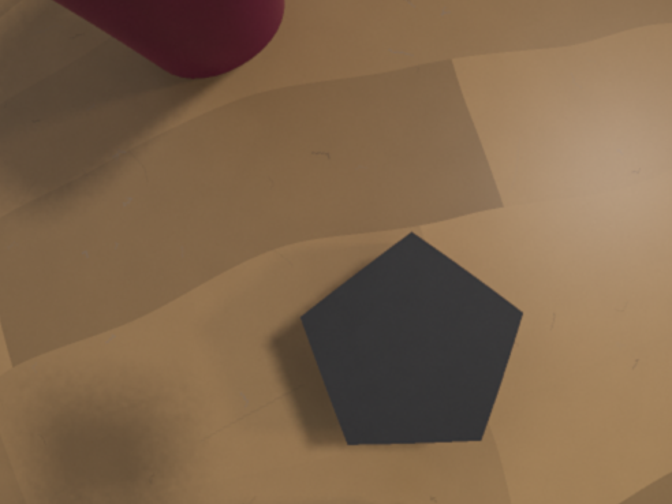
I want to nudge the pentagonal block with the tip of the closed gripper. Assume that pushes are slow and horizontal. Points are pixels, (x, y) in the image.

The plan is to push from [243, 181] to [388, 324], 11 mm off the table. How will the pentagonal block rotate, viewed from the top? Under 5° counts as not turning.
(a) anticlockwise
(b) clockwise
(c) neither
c
